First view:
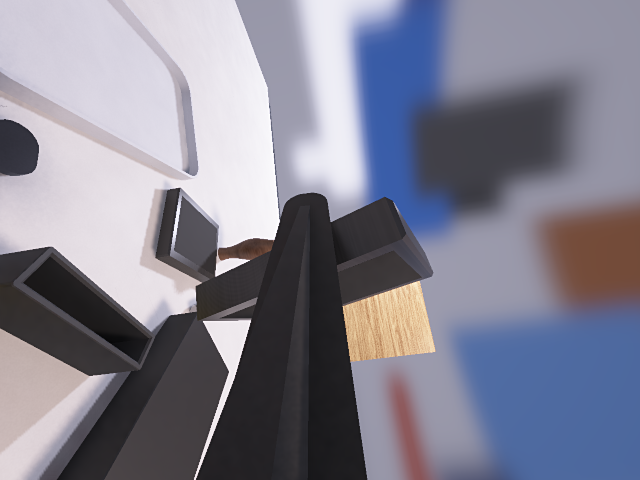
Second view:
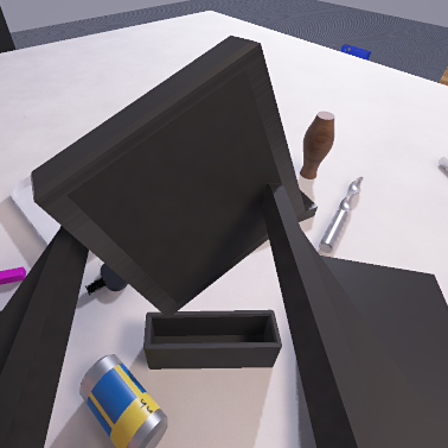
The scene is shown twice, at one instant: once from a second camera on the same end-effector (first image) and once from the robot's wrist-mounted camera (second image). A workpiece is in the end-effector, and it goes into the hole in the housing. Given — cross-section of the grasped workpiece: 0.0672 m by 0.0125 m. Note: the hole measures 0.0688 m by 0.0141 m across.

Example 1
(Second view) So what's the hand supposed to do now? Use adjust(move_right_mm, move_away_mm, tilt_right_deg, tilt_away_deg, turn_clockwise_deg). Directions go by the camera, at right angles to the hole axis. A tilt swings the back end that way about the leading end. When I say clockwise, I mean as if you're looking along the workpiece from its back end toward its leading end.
adjust(-5.6, 2.4, 21, 8, 27)
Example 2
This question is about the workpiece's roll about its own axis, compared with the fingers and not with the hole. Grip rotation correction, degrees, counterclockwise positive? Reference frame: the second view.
-28°
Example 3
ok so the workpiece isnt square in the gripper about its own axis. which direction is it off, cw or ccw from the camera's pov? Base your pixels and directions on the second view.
ccw
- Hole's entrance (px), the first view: (101, 316)
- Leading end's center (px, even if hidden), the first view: (257, 307)
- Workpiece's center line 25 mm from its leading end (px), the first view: (302, 290)
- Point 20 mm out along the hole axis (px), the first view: (140, 310)
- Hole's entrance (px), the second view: (211, 328)
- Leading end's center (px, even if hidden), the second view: (230, 253)
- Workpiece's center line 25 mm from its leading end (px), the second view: (209, 218)
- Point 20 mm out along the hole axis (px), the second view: (212, 311)
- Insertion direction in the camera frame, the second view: [0.03, 0.77, 0.63]
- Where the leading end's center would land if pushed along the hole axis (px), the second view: (220, 335)
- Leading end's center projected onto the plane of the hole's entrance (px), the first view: (105, 328)
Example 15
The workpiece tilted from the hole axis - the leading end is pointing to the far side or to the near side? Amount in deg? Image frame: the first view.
20 degrees to the far side
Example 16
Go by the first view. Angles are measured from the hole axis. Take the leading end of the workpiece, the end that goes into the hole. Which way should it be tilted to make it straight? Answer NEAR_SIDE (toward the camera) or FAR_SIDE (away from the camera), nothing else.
NEAR_SIDE
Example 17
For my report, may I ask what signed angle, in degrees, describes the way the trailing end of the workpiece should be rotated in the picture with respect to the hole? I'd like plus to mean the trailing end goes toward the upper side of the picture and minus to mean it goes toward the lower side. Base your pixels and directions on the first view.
-11°
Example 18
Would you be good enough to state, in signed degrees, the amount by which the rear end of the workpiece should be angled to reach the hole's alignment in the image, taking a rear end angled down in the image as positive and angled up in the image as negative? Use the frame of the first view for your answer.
+11°
